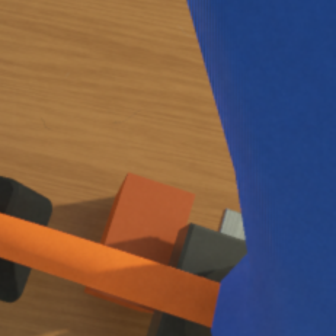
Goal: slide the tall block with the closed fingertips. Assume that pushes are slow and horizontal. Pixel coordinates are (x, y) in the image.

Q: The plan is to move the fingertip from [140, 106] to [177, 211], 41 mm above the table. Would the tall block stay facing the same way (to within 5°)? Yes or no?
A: No
